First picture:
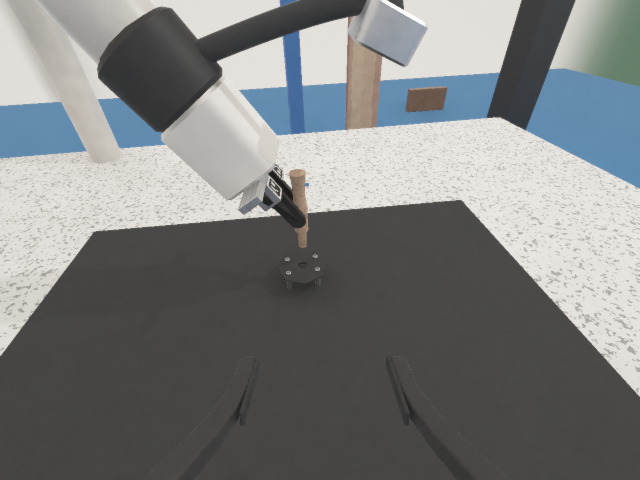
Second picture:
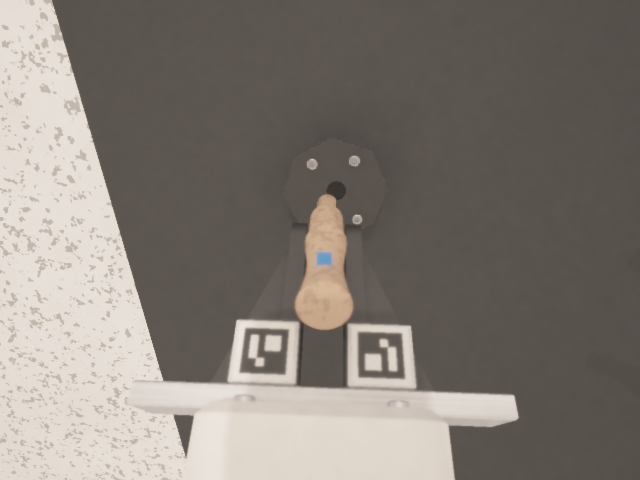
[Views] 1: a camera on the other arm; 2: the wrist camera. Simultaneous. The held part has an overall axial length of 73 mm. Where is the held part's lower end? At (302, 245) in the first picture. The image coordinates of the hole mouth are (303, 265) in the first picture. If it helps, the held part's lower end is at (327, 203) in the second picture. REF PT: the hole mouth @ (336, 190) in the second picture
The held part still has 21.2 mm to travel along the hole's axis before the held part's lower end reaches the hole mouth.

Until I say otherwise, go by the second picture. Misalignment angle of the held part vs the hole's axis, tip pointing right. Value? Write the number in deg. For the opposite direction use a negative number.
0

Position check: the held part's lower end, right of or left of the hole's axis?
left

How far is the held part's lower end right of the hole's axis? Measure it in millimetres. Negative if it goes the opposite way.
-3.9

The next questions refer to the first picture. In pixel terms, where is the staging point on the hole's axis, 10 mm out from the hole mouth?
(302, 257)

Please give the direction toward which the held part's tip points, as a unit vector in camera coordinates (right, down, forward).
[0.03, 0.78, 0.62]

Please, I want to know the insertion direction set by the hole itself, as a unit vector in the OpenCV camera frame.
[0.03, 0.78, 0.62]

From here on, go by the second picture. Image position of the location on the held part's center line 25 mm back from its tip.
(326, 227)

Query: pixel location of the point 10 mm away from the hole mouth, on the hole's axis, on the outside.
(336, 197)

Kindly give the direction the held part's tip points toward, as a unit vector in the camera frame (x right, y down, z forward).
[0.03, -0.42, 0.91]

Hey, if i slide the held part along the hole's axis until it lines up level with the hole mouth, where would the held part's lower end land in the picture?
(327, 187)

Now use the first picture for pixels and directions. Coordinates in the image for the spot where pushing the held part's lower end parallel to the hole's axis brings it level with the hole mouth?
(304, 262)
